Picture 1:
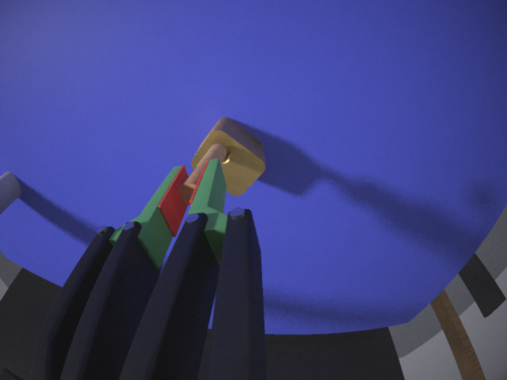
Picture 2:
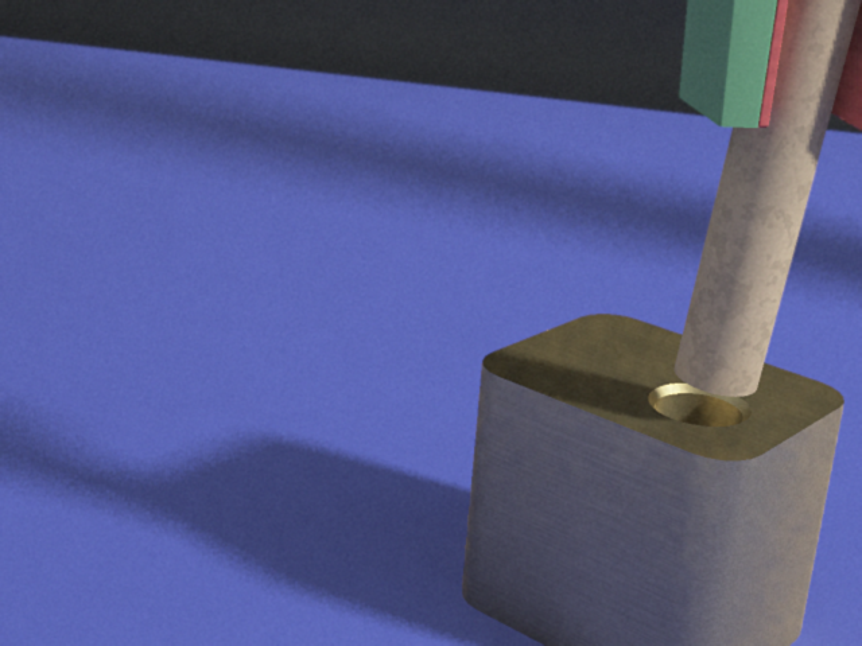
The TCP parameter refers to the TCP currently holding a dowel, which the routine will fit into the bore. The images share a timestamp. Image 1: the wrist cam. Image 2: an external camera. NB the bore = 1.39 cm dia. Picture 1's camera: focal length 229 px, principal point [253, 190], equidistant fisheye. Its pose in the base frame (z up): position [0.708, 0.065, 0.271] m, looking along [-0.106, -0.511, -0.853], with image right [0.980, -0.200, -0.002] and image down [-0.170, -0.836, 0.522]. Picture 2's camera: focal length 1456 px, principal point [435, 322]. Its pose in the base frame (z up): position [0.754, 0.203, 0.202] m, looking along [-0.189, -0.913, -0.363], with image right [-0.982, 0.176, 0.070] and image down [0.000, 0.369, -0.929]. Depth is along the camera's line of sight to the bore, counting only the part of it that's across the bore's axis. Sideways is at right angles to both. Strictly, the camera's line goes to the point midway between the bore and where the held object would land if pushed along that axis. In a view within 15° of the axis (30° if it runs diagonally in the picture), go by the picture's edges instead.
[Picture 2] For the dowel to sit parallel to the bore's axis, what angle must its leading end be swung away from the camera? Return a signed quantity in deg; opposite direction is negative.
-1

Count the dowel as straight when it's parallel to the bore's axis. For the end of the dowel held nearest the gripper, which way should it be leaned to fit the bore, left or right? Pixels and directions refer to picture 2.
left

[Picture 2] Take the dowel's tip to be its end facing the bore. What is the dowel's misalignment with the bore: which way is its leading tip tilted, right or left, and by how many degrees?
Left, 5 degrees

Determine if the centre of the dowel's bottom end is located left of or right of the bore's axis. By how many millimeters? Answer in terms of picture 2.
Right, 1.8 mm

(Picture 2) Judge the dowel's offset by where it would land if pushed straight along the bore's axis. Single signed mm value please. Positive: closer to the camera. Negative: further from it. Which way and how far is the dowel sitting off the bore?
4.8

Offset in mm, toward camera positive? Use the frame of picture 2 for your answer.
4.8 mm

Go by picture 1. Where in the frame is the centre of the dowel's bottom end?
[218, 151]

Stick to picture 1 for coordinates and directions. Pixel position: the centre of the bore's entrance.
[220, 154]

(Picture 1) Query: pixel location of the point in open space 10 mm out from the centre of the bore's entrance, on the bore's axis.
[219, 159]

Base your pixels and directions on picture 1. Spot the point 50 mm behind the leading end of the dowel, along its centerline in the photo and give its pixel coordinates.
[197, 184]

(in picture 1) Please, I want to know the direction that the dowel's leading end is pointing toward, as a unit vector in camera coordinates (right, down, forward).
[0.09, -0.50, 0.86]

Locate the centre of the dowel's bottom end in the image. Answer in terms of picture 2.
[715, 377]

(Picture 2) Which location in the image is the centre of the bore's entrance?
[699, 404]

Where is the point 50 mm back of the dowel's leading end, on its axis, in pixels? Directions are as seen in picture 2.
[797, 57]

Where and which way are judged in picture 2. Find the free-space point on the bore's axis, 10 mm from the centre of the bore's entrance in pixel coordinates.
[708, 345]

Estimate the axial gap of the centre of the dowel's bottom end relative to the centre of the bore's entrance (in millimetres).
6.9 mm

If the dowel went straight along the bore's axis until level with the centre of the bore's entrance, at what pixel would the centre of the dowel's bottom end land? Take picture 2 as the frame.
[709, 418]

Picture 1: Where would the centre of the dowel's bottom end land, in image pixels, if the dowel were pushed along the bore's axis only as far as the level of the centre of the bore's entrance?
[219, 148]
